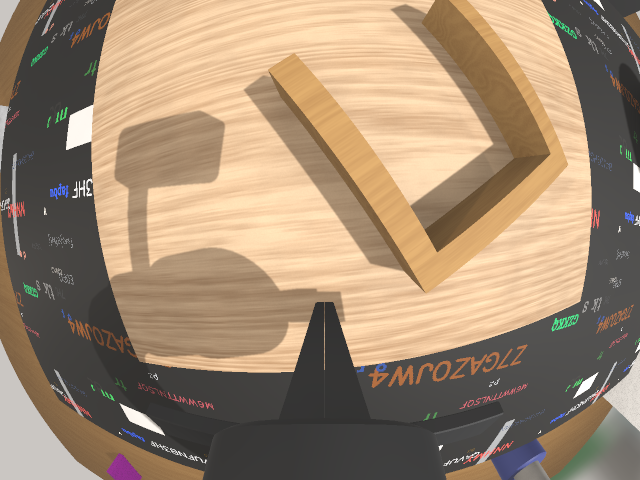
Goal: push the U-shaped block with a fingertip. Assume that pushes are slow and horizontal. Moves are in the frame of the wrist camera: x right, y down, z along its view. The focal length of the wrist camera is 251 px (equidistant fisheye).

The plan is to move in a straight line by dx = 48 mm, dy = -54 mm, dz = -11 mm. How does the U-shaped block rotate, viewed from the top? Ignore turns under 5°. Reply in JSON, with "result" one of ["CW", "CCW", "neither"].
{"result": "neither"}

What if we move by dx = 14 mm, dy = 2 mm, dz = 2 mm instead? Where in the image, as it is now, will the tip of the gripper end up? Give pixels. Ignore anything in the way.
[350, 306]

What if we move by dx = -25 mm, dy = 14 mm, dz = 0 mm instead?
[278, 327]

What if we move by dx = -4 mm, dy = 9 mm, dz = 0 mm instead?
[316, 320]

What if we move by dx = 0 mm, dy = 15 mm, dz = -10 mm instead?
[324, 337]
